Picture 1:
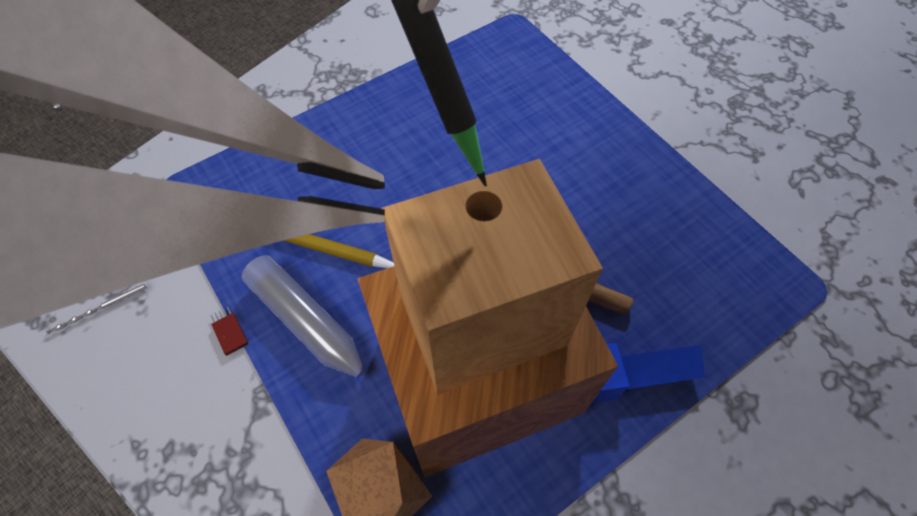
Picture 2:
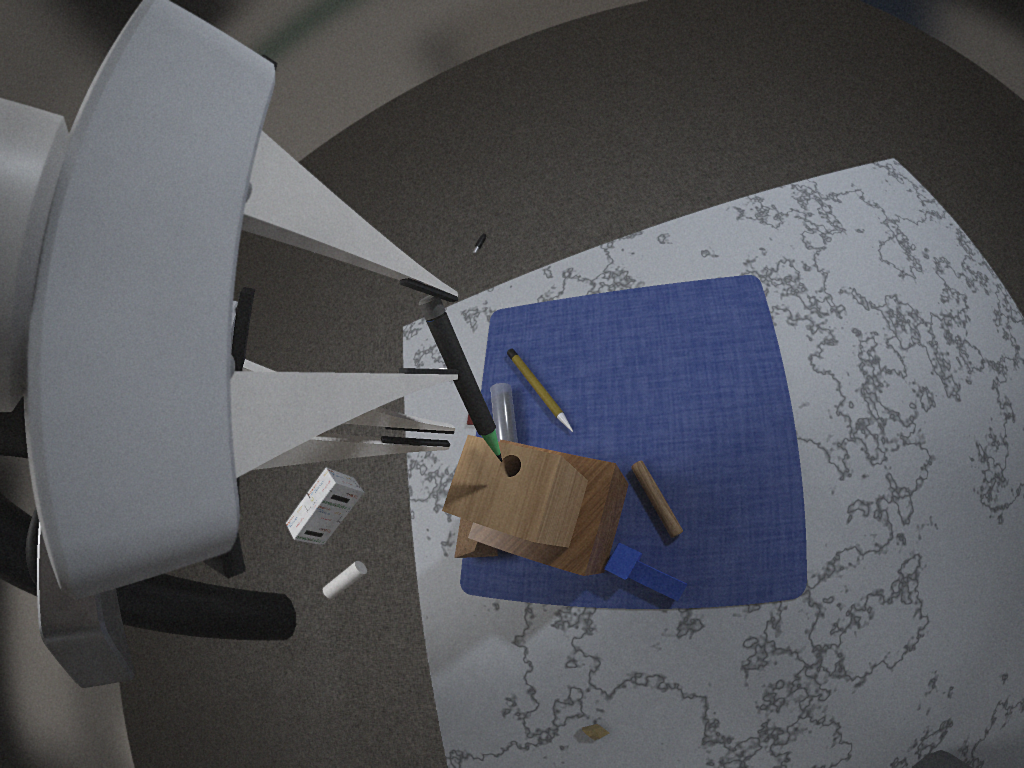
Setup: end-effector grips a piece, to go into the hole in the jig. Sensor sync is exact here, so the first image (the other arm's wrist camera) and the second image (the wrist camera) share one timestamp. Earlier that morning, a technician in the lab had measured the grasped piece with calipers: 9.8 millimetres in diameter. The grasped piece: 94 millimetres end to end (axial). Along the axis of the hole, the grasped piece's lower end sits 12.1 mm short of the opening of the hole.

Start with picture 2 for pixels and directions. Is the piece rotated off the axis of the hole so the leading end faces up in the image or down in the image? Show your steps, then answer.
Leading end at [501, 461]
50 mm back along its center line: [465, 382]
If it were straight, that would be at [454, 432]
The difference has a component of 56.4 px up in the image
At about 2.06 px/mm, that's 56.4 / 2.06 = 27.4 mm
Its rear end leans asin(27.4 / 50) = 33° that way, so its leading end points down in the image
Answer: down
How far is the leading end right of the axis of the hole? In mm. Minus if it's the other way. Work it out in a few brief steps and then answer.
Leading end at [501, 461], hole at [510, 465]
Gap along the axis ≈ 12.1 mm
Pushed straight in, it lands at [510, 466]
Its miss has a component of 0.1 px left
Scale that way ≈ 1.67 px/mm
Offset = 0.1 / 1.67 = 0.1 mm
Answer: -0.1
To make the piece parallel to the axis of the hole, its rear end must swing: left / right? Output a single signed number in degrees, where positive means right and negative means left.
1
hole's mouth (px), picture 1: [483, 205]
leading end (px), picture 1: [485, 185]
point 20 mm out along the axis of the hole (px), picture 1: [485, 169]
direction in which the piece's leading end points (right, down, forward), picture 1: [0.36, 0.77, 0.53]
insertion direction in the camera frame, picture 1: [0.01, 0.49, 0.87]
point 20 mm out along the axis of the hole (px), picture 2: [495, 456]
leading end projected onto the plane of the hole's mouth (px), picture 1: [484, 206]
